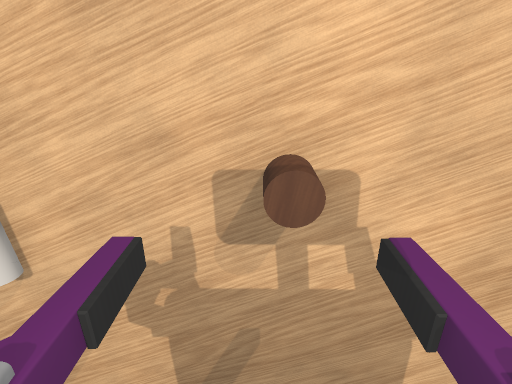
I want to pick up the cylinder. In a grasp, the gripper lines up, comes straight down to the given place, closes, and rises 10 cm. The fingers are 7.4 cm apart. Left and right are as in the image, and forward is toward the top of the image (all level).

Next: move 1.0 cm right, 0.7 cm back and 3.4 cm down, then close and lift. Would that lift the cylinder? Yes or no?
No
